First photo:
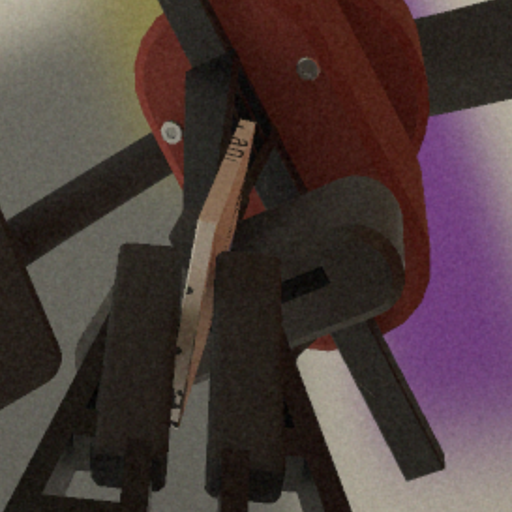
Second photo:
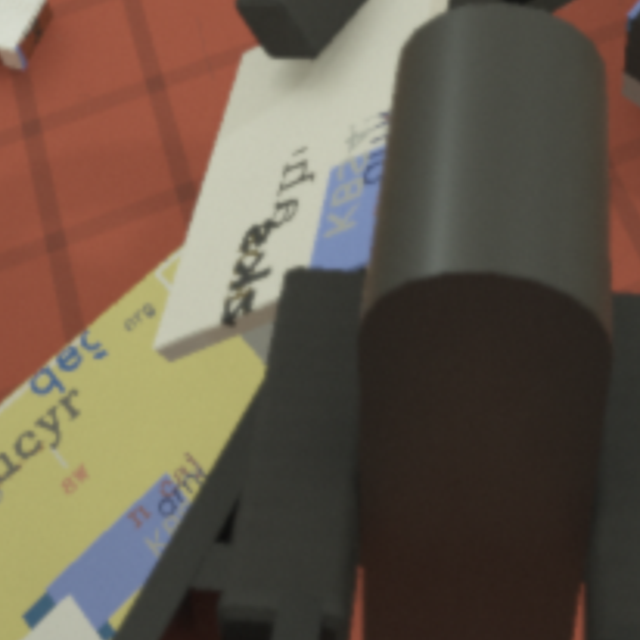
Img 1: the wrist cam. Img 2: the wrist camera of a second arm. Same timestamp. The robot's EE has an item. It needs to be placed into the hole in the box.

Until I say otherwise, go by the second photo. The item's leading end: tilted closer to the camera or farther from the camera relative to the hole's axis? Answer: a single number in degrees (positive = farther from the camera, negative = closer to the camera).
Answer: 0
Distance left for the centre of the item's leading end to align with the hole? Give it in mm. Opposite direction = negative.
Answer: -14.0
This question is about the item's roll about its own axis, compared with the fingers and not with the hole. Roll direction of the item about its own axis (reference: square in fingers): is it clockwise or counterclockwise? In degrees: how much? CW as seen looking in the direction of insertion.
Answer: 7° clockwise
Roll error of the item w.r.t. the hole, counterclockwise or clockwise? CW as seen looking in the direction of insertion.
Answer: counterclockwise
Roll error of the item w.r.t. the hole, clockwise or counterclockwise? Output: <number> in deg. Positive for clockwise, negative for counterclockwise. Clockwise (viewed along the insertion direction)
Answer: -51
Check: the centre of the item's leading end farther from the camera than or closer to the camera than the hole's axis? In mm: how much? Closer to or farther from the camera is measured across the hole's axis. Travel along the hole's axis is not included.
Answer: 6.6 mm farther
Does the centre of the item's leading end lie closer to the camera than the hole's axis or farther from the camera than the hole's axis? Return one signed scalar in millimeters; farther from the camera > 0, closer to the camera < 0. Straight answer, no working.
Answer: 6.6
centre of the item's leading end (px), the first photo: (232, 201)
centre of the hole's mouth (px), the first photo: (248, 306)
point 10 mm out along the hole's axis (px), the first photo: (237, 344)
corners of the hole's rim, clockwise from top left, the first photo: (169, 327), (321, 266), (331, 284), (178, 344)
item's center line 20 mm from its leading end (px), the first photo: (207, 270)
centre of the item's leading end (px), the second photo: (273, 312)
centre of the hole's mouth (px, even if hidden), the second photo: (465, 289)
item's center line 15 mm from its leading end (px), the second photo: (310, 155)
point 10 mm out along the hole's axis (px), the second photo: (474, 178)
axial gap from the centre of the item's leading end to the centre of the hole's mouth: 0.5 mm
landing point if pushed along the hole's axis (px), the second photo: (272, 317)
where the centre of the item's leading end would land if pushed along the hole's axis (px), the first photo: (233, 199)
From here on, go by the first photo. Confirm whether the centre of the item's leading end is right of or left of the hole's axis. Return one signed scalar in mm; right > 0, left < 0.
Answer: -6.9
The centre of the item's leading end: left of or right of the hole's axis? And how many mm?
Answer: 6.9 mm left
